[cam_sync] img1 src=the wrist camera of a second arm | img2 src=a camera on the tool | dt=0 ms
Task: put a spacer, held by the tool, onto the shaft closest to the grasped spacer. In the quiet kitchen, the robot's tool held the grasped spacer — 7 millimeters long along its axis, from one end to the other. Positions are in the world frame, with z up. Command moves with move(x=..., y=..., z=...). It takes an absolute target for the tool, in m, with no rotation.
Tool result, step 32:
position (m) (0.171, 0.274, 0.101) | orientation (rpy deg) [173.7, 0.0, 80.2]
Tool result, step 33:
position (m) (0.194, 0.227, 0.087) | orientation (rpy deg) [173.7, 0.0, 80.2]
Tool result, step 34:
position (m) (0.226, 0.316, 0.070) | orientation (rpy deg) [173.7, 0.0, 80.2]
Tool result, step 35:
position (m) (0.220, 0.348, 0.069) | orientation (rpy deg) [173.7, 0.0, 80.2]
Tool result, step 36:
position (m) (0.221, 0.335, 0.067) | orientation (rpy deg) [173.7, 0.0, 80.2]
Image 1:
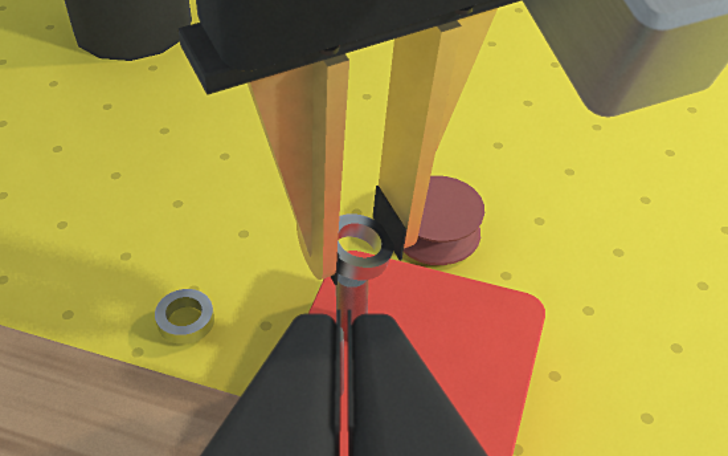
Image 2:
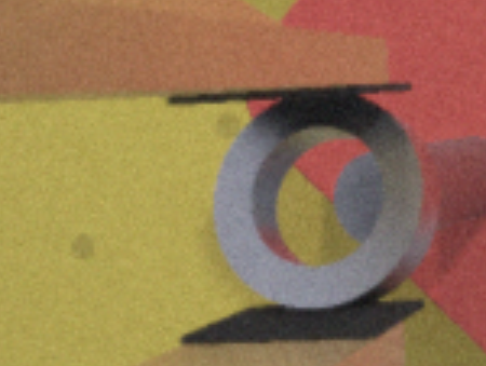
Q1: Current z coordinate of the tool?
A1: 0.067

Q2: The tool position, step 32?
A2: (0.171, 0.274, 0.101)

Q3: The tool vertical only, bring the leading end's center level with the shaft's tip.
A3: move(x=0.221, y=0.335, z=0.056)
